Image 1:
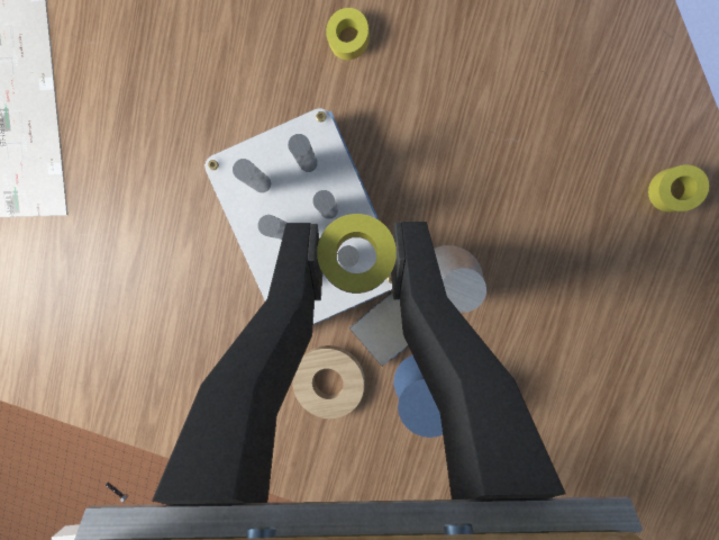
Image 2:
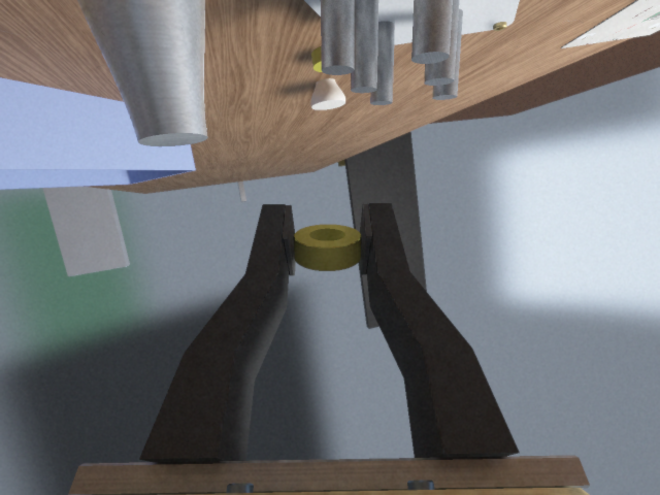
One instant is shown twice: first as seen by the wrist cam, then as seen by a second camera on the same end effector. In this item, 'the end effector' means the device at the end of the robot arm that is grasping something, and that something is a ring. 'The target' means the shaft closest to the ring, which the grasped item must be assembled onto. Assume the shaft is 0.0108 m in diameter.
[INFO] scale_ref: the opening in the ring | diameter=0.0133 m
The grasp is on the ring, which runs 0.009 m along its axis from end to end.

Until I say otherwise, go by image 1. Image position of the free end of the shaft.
(348, 256)

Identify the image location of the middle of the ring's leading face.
(356, 256)

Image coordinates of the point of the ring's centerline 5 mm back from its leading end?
(356, 254)

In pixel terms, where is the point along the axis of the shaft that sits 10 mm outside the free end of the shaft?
(347, 256)

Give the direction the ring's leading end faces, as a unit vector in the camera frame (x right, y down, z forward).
[-0.01, 0.12, 0.99]

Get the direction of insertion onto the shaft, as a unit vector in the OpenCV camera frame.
[-0.01, -0.04, 1.00]

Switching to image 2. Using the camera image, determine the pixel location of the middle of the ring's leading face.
(327, 234)

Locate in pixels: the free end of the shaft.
(337, 70)

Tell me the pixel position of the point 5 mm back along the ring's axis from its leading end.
(327, 247)

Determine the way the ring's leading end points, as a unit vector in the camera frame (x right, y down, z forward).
[0.00, -0.93, -0.38]

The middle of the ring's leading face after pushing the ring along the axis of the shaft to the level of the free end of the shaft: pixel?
(325, 70)

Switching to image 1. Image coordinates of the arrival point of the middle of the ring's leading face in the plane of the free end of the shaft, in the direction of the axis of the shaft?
(356, 256)

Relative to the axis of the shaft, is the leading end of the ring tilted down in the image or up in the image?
Down

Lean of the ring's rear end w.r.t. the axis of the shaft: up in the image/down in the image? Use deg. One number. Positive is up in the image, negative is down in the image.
+9

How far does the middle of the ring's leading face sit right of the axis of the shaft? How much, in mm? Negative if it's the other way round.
+4.1

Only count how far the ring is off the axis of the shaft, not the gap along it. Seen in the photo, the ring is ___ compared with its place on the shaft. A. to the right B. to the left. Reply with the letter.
A

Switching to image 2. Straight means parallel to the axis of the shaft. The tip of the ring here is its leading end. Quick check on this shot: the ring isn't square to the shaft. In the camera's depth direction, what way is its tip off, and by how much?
Toward the camera, 9°

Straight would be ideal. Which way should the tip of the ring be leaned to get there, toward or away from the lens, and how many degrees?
Away from the lens, 9°

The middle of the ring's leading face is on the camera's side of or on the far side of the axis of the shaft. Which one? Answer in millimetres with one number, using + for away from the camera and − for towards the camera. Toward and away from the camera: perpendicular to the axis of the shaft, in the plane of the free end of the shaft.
-0.2
